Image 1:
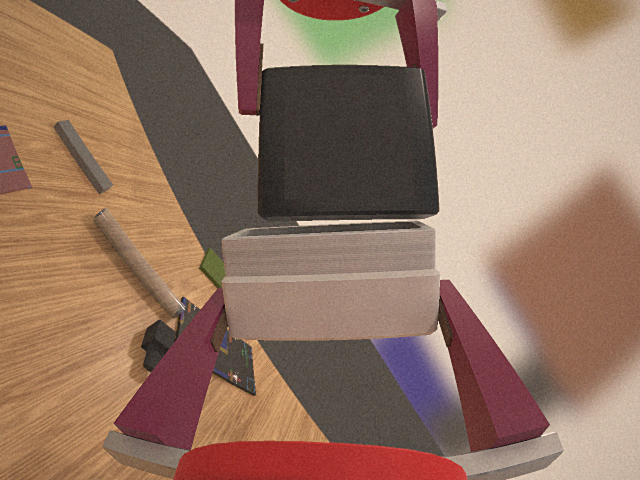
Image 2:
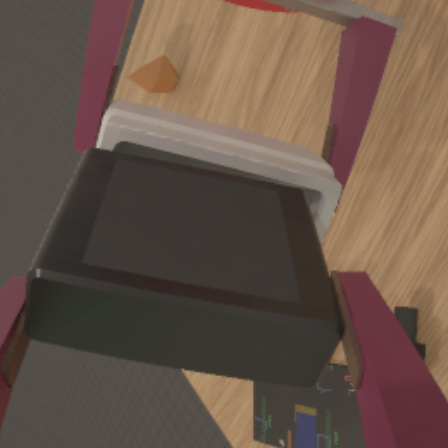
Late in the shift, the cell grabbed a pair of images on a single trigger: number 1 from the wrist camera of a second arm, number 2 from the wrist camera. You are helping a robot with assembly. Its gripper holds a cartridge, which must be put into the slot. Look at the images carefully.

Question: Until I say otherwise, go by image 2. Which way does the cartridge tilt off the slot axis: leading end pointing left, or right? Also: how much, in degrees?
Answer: Right, 6°

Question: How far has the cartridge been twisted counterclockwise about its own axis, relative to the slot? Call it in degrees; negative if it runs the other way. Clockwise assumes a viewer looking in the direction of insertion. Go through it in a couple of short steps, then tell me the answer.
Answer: Across its leading end, its midline runs from (85, 175) to (294, 216)
Matched to the slot, that would run from (86, 169) to (292, 222)
So it's rolled about 4° counterclockwise
So: 4

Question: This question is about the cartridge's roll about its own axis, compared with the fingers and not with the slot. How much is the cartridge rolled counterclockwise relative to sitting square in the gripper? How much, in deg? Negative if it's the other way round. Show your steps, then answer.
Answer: Across its leading end, its midline runs from (85, 175) to (294, 216)
Square in the fingers, that would run from (85, 198) to (298, 193)
So it's rolled about 14° clockwise
So: -14

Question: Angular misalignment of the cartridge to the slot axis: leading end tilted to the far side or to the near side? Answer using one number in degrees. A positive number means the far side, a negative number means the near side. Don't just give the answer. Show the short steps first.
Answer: Leading end at (191, 196)
50 mm back along its center line: (182, 330)
If it were straight, that would be at (204, 288)
The difference has a component of 40.0 px to the far side
At about 4.88 px/mm, that's 40.0 / 4.88 = 8.2 mm
Its back end leans asin(8.2 / 50) = 9° that way, so its leading end points to the near side
So: -9

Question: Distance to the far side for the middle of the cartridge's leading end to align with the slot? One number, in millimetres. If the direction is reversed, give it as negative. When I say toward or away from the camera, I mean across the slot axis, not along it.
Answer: 3.5

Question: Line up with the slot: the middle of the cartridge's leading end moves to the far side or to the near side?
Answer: Far side

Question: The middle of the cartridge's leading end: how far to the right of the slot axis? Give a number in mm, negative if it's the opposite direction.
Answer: -6.0

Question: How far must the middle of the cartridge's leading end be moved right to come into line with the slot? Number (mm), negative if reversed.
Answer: 6.0
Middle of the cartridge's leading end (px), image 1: (348, 217)
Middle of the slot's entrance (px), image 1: (328, 228)
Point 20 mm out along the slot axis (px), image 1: (324, 167)
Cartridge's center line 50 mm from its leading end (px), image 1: (343, 81)
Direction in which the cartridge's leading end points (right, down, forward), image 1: [0.02, 1.00, -0.04]
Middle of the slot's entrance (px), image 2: (215, 199)
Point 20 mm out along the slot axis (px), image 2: (223, 228)
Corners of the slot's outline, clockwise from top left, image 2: (115, 138), (328, 193), (306, 255), (99, 206)
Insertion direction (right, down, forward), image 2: [0.01, -0.32, 0.95]
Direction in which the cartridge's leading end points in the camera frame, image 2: [0.08, -0.49, 0.87]
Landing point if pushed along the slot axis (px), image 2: (190, 192)
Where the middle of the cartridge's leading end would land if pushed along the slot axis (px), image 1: (349, 227)
